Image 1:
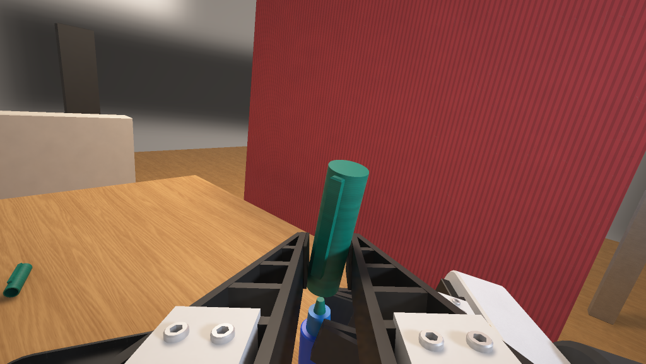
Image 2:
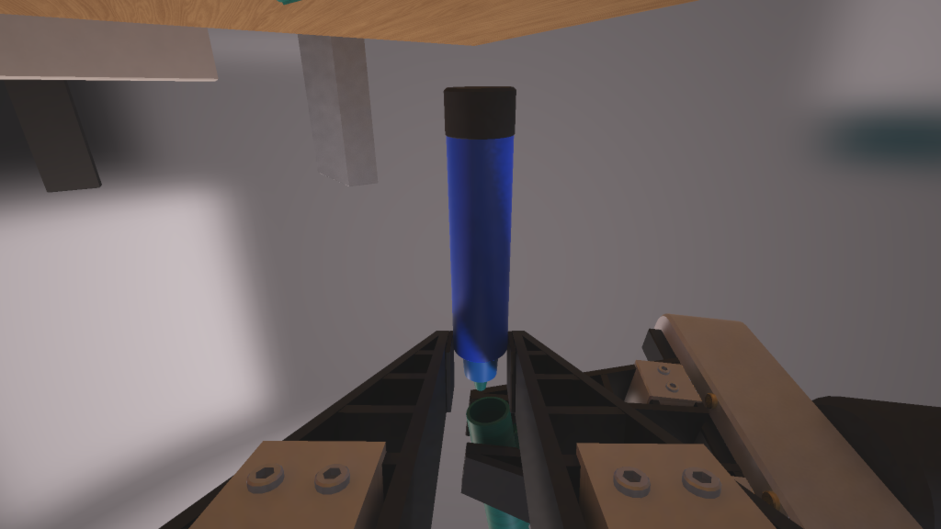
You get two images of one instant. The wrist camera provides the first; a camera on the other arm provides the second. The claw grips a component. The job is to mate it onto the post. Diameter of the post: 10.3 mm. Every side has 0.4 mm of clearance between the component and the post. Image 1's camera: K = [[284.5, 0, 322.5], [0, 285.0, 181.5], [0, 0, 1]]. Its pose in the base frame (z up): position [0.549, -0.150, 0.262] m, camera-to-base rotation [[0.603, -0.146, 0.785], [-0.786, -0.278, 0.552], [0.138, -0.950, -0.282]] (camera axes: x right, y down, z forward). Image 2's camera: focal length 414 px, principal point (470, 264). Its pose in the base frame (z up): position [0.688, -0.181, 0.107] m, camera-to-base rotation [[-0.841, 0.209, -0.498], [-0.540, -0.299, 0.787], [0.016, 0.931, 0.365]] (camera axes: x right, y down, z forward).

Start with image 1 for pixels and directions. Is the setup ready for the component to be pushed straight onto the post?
No. Tilt the component's back end 6° left and 9° away from the camera, pivoting on its leading end. Move the component 2 mm away from the camera. Then guide it straight on.
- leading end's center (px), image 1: (322, 284)
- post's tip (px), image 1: (320, 299)
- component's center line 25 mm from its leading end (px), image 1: (334, 232)
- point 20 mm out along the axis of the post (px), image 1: (324, 255)
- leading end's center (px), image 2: (487, 410)
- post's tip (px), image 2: (480, 387)
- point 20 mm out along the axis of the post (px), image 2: (480, 437)
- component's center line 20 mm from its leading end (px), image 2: (497, 462)
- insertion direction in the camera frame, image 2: [-0.01, -0.91, -0.42]
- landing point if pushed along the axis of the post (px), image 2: (487, 387)
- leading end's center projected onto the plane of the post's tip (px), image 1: (320, 302)
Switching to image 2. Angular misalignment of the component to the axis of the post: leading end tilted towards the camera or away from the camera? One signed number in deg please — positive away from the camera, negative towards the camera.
+6
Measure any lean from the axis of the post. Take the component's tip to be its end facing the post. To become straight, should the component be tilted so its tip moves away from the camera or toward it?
It should be tilted so its tip moves toward the camera.
